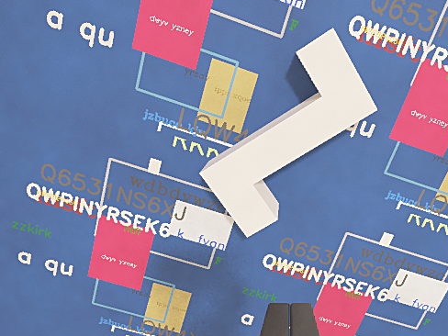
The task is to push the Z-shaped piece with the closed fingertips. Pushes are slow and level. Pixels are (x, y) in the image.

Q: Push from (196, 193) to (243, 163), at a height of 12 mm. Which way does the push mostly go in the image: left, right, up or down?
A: right

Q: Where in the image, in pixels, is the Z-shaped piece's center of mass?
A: (286, 137)

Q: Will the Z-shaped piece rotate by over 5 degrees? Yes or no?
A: No
